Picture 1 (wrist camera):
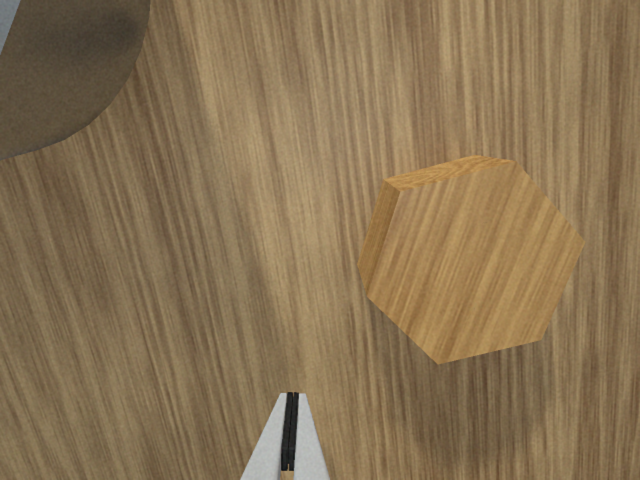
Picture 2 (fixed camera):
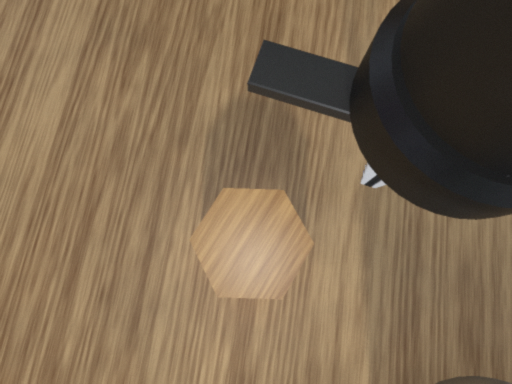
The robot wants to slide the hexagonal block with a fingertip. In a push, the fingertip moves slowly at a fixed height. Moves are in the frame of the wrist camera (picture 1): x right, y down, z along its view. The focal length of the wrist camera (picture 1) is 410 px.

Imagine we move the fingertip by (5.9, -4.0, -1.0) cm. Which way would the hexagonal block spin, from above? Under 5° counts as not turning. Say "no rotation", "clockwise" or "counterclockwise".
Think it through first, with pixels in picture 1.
The push goes from (293, 401) to (482, 286).
In picture 1, it goes mostly right.
The center of mass is at (457, 254).
The push's line passes below the center of mass.
Pushing right, below the center of mass, turns it counterclockwise.
Answer: counterclockwise
